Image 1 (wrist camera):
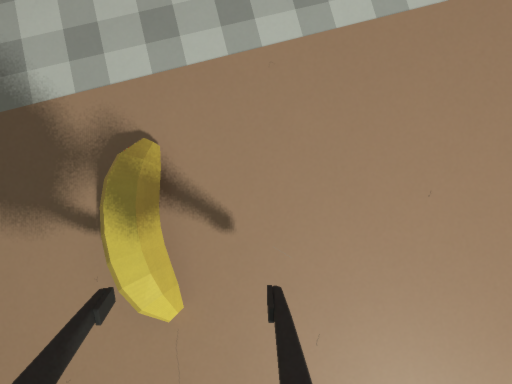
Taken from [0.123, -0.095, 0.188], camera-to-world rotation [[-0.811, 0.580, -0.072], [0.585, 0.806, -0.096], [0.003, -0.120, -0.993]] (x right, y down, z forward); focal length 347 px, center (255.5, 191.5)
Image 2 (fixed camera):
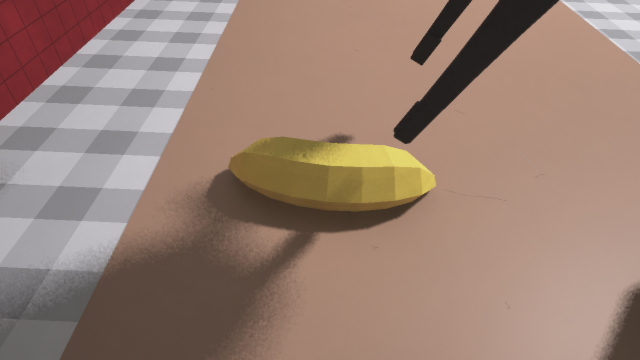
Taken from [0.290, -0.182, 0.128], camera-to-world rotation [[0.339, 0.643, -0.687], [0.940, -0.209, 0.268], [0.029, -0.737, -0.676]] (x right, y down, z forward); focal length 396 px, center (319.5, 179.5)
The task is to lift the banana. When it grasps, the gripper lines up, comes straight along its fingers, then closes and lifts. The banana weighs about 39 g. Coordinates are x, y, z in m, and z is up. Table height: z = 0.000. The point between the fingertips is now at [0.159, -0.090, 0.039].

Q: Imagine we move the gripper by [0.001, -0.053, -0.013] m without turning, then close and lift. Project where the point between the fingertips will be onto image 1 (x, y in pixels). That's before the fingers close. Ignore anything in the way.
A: [129, 194]

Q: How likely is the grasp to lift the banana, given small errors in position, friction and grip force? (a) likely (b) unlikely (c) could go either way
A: c
